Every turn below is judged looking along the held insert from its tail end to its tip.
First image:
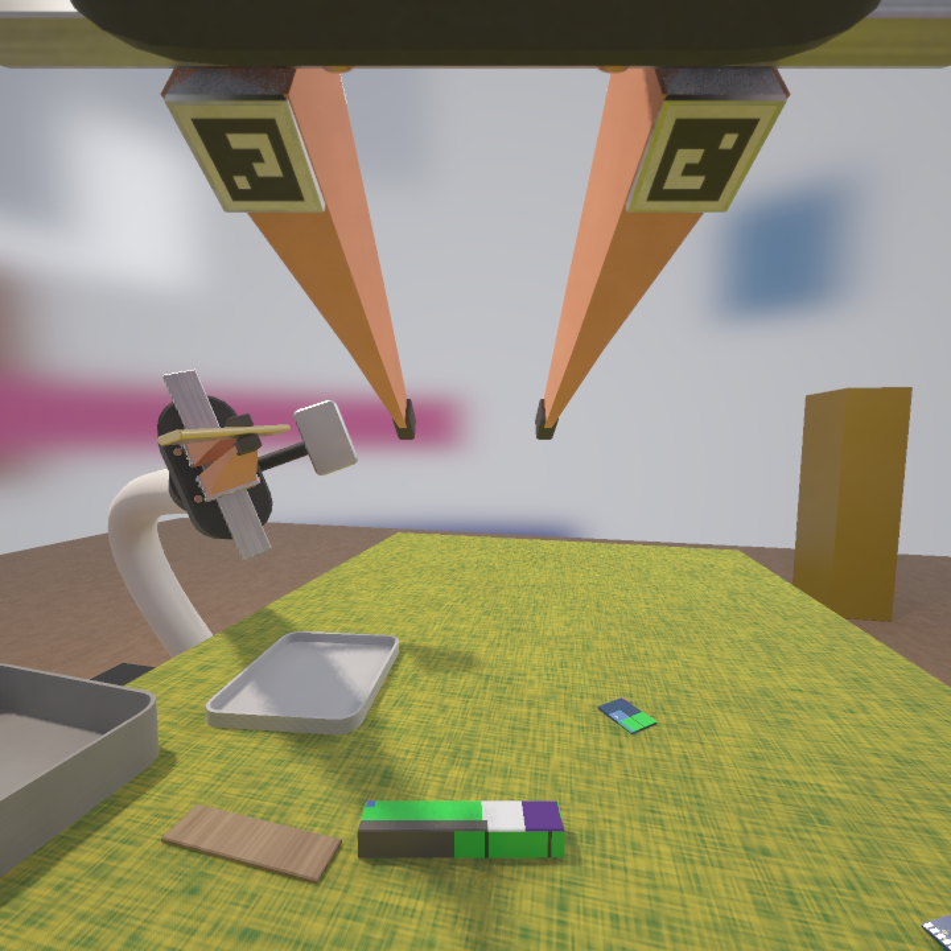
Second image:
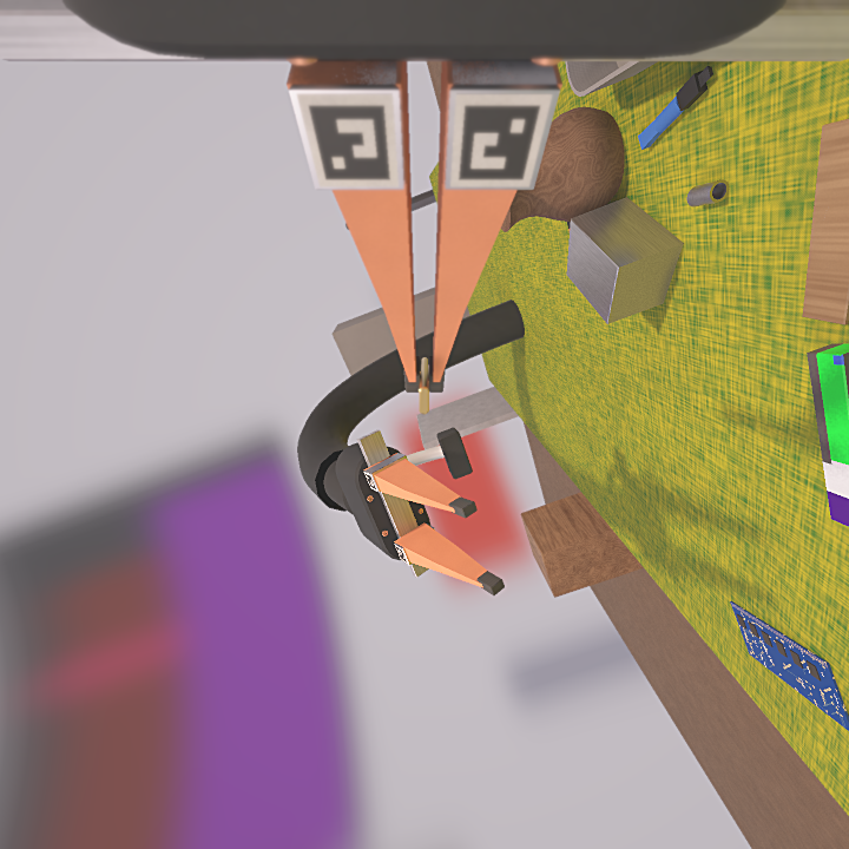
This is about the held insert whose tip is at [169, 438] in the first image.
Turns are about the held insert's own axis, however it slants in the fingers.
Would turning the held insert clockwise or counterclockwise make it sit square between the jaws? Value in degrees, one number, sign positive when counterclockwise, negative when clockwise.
0.0
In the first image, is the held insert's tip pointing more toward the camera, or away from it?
Toward
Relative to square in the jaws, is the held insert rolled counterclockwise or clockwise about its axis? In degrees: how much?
0.0°
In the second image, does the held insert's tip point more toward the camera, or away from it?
Away
